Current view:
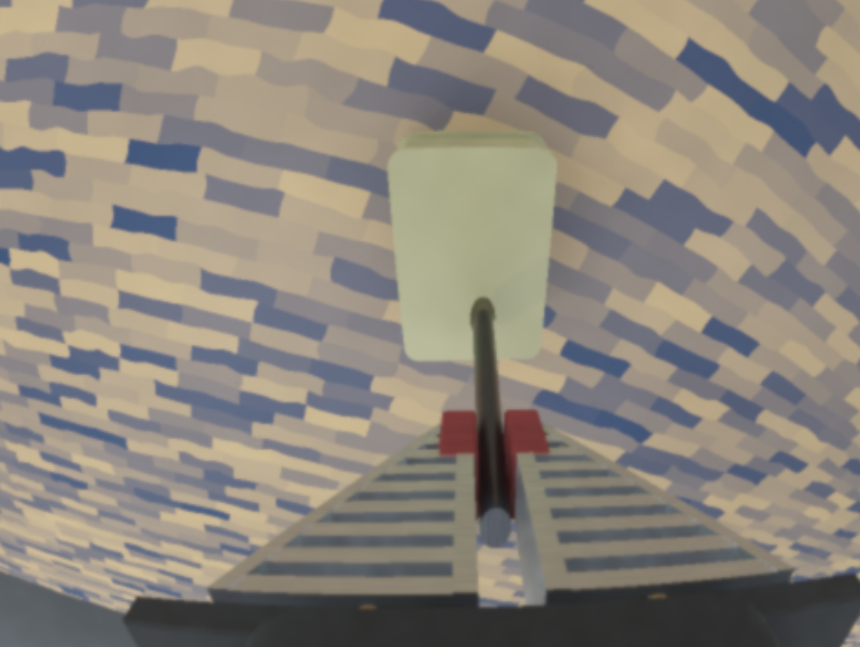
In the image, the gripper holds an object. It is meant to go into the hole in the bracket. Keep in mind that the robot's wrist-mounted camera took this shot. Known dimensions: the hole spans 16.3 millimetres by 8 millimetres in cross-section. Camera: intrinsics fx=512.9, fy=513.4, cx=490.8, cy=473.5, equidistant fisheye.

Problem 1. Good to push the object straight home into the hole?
Yes. It's lined up and straight, so push it straight in.

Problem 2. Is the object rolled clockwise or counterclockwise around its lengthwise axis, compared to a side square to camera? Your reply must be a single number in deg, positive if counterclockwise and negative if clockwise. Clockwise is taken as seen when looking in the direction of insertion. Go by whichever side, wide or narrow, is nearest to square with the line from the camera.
-3

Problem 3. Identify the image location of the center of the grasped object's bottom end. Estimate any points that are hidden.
(483, 330)

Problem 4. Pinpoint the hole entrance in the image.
(482, 319)

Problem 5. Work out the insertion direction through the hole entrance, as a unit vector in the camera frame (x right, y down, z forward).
[-0.04, -0.76, 0.64]

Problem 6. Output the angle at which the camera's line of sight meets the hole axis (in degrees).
33°

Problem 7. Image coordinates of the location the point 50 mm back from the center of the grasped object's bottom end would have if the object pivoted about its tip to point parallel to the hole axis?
(490, 450)

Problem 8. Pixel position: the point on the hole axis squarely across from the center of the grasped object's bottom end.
(483, 330)

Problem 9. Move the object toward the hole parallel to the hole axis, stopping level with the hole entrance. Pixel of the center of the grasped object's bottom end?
(482, 318)
